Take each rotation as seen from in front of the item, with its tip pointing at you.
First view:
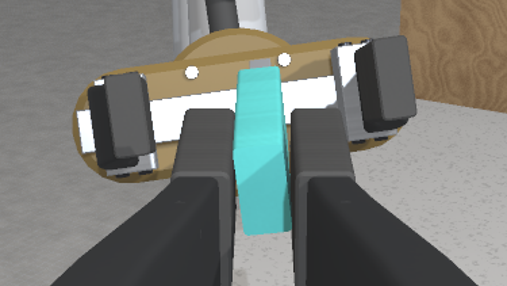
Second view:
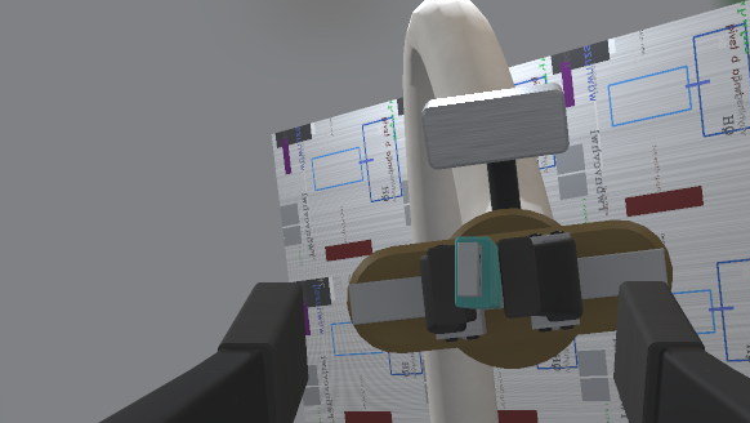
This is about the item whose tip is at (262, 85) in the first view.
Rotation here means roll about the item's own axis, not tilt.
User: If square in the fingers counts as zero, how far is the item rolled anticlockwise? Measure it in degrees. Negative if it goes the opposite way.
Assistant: -6.4
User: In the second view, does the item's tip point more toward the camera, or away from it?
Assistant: toward
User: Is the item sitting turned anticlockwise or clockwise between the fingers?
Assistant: clockwise
